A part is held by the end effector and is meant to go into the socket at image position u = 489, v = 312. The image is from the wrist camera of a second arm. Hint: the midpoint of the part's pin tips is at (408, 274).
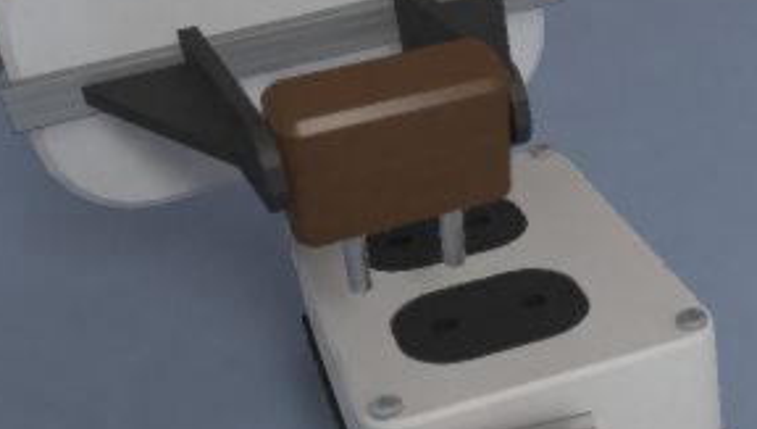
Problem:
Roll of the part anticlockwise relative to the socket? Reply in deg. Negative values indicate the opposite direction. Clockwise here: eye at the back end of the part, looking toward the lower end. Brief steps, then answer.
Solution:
Across its lower end, its midline runs from (350, 290) to (464, 259)
Matched to the socket, that would run from (349, 288) to (465, 260)
So it's rolled about 3° anticlockwise
Answer: 3
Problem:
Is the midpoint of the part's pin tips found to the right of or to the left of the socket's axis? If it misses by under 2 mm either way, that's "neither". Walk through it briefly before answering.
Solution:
Lower end at (408, 274), socket at (489, 312)
Gap along the axis ≈ 15.6 mm
Pushed straight in, it lands at (422, 342)
Its miss has a component of 71.3 px to the left
Scale that way ≈ 4.92 px/mm
Offset = 71.3 / 4.92 = 14.5 mm
Answer: left
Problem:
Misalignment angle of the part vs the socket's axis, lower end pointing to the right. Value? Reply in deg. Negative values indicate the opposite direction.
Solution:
-4
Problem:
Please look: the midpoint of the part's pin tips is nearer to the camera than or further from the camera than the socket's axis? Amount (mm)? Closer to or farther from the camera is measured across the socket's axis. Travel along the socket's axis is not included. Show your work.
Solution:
Lower end at (408, 274), socket at (489, 312)
Gap along the axis ≈ 15.6 mm
Pushed straight in, it lands at (422, 342)
Its miss has a component of 16.2 px nearer to the camera
Scale that way ≈ 2.41 px/mm
Offset = 16.2 / 2.41 = 6.7 mm
Answer: 6.7 mm nearer
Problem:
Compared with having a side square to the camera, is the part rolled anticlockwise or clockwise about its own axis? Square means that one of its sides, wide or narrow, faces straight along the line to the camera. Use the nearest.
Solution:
anticlockwise
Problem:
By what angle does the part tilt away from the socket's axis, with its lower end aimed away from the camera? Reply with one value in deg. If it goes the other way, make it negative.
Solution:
18
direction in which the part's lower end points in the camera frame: [-0.04, 0.67, 0.74]
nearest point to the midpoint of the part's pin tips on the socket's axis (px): (477, 246)
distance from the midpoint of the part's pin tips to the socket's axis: 16.0 mm
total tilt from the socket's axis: 18°
